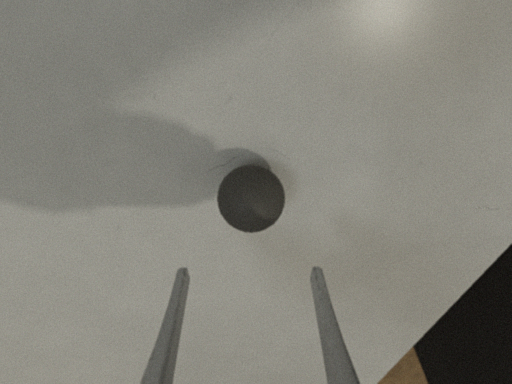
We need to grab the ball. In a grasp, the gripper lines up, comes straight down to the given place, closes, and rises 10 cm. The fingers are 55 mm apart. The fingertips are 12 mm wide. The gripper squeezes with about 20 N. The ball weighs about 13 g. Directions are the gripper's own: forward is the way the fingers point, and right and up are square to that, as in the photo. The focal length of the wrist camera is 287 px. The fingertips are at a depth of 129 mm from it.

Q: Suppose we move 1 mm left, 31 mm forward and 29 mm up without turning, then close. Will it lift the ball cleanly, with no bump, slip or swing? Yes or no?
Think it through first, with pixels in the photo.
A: Open fingertips: [188, 178] and [306, 178]
Their height above the table: 21 mm
Way in: clear.
The fingers overlap it by 10 mm from their tips.
They only catch its edge, so the first finger pushes it aside.
Answer: No
